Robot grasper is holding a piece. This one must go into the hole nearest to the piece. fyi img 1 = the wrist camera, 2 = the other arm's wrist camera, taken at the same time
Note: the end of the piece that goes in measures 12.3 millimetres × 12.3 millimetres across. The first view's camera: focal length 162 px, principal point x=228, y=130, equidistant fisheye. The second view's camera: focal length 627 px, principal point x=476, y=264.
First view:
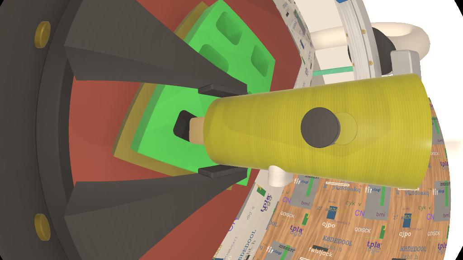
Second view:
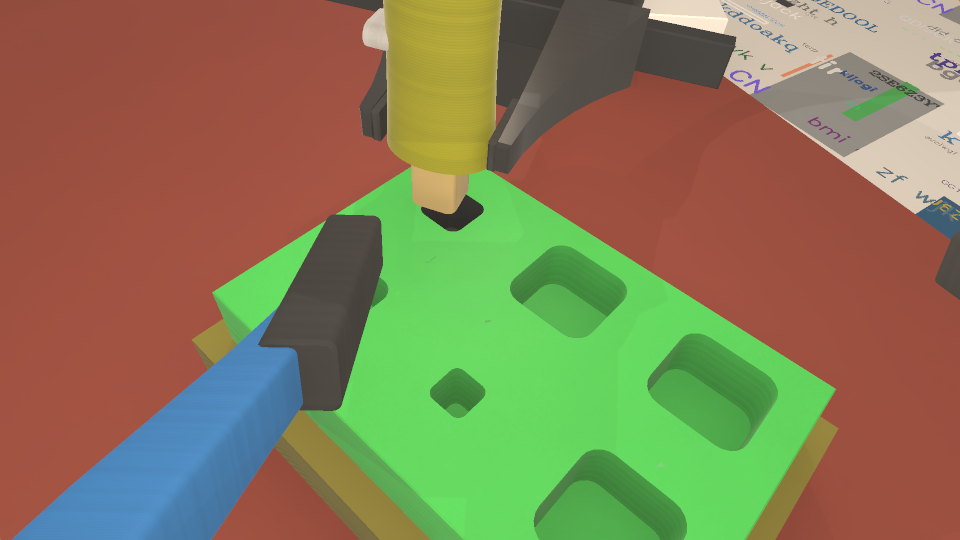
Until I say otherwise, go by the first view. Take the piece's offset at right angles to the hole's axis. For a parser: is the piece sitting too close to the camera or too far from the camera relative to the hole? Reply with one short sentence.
It is too far from the camera.
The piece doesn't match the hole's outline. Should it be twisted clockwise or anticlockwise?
clockwise
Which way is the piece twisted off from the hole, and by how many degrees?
Counterclockwise, 21°
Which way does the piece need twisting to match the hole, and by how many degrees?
Clockwise, 21°
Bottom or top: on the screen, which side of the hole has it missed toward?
bottom
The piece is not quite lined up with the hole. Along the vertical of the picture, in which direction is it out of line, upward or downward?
Downward
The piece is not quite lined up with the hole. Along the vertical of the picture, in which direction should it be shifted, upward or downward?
Upward
